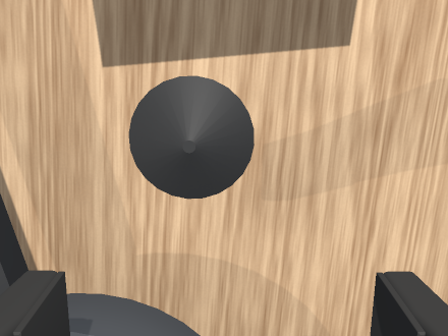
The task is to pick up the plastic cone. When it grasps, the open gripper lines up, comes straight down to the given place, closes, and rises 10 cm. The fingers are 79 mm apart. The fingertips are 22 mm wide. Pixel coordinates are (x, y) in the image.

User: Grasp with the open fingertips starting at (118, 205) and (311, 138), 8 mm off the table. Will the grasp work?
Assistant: No
